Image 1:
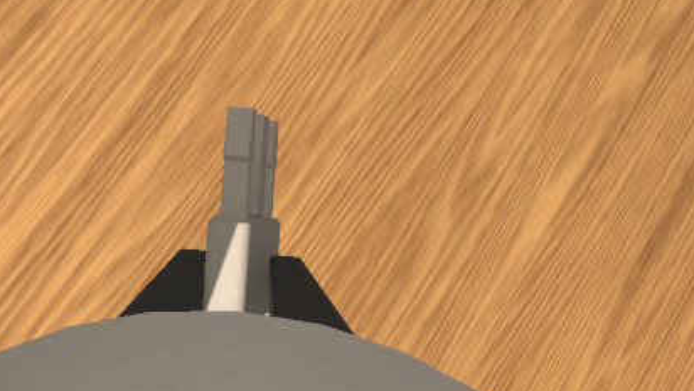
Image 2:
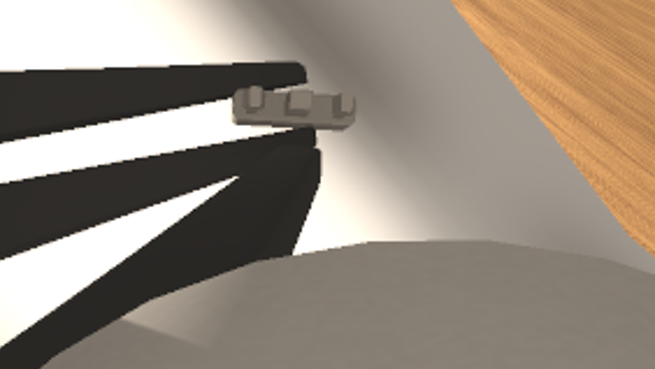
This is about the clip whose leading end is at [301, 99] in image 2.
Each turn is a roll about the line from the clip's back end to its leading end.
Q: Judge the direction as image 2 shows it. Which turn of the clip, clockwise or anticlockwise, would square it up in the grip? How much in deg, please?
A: Anticlockwise, 12.7°
